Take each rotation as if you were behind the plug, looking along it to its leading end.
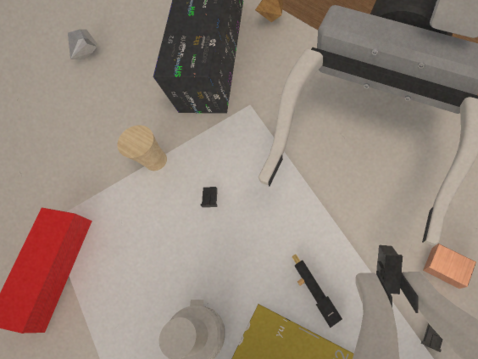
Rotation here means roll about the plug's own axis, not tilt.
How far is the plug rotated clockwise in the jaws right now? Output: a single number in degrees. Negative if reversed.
6
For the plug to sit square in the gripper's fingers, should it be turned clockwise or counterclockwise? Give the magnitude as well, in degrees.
6° counterclockwise
